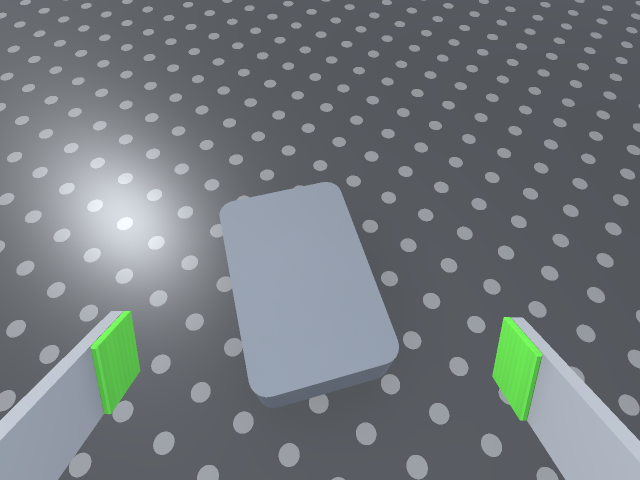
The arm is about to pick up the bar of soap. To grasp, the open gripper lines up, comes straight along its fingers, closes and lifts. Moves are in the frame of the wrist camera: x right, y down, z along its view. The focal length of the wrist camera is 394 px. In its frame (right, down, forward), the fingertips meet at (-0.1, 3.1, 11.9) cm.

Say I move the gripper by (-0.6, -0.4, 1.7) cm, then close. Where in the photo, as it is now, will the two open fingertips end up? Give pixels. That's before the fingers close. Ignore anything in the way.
(143, 317) and (459, 322)

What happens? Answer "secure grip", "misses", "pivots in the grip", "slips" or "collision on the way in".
secure grip

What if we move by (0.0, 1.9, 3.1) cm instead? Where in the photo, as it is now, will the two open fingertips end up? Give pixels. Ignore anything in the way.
(174, 370) and (460, 374)

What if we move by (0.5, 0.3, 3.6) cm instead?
(192, 324) and (469, 328)

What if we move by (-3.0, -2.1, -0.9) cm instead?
(13, 273) and (403, 279)

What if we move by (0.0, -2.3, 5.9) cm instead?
(197, 257) and (438, 261)

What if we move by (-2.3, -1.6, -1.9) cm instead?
(10, 295) and (441, 302)

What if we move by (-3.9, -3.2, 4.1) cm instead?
(88, 235) and (356, 240)

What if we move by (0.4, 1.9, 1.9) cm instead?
(174, 382) and (485, 387)
